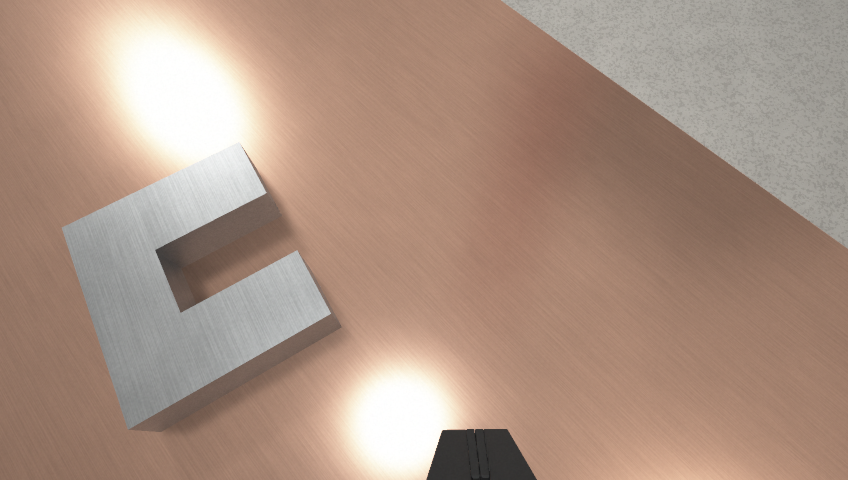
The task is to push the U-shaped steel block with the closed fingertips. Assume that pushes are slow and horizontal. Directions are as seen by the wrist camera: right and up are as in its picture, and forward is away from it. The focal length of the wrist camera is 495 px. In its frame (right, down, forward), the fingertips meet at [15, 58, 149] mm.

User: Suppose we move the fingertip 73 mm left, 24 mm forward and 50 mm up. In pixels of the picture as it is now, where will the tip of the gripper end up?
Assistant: [258, 263]

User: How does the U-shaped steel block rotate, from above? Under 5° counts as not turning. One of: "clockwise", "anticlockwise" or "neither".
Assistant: anticlockwise
